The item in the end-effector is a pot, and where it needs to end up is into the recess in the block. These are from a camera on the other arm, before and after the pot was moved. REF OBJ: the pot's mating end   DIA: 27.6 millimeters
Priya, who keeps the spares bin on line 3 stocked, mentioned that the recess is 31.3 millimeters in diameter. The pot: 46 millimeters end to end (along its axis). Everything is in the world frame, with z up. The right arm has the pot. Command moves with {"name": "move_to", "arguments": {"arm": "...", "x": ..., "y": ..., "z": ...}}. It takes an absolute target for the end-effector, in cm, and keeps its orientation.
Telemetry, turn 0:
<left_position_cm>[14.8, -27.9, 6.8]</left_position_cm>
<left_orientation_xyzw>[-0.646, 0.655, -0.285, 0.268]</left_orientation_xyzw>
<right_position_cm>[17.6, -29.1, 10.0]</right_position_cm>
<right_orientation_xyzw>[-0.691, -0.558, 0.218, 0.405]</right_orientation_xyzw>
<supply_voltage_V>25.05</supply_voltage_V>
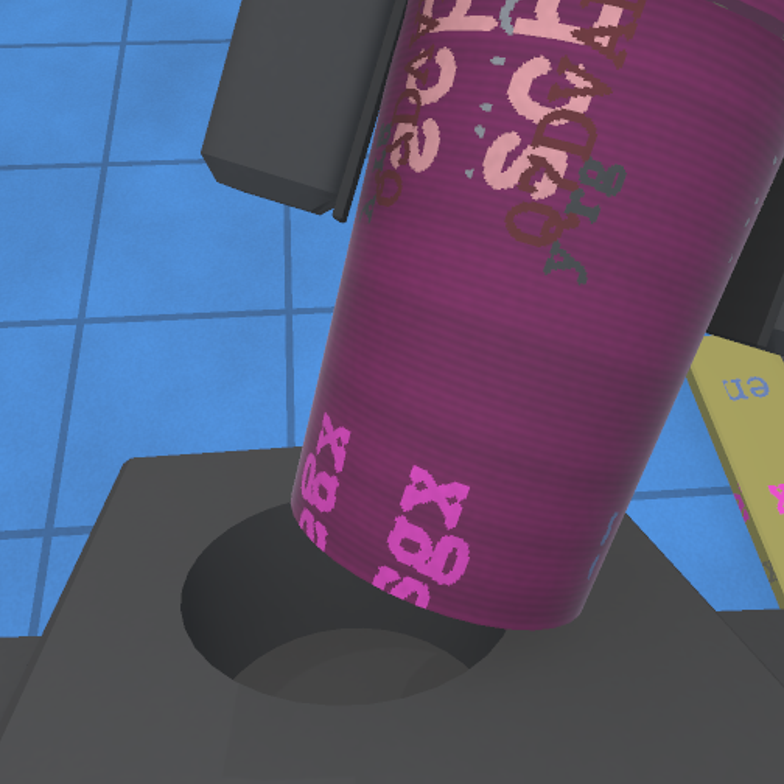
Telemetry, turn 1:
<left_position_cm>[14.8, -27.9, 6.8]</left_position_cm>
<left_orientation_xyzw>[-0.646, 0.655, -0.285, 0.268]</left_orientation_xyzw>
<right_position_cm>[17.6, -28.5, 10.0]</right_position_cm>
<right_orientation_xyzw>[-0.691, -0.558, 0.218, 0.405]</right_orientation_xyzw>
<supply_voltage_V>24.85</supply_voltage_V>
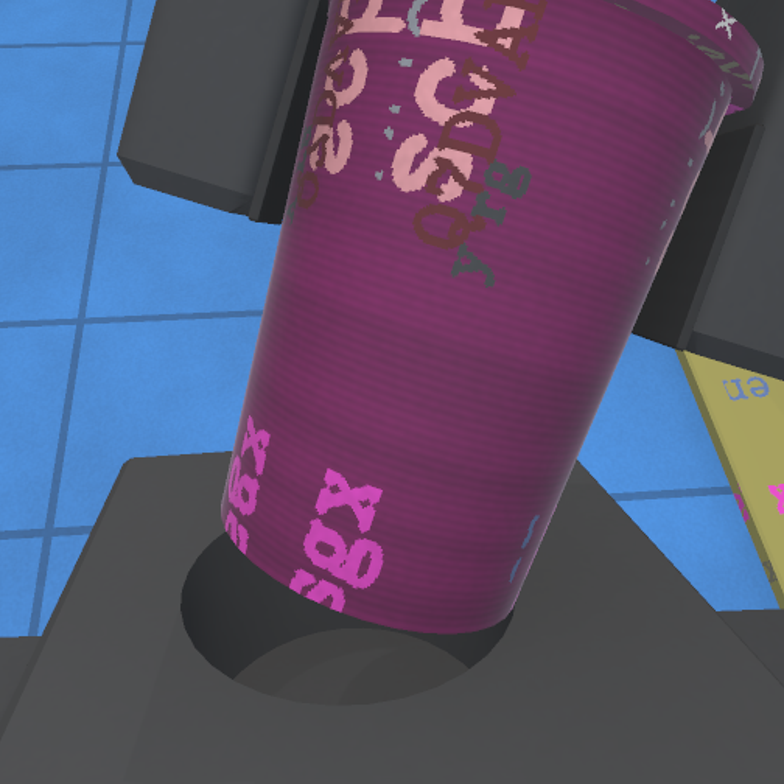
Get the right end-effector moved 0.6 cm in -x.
{"name": "move_to", "arguments": {"arm": "right", "x": 17.0, "y": -28.5, "z": 10.0}}
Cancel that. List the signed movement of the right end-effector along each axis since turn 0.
[0.0, 0.6, 0.0]
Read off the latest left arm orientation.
[-0.646, 0.655, -0.285, 0.268]
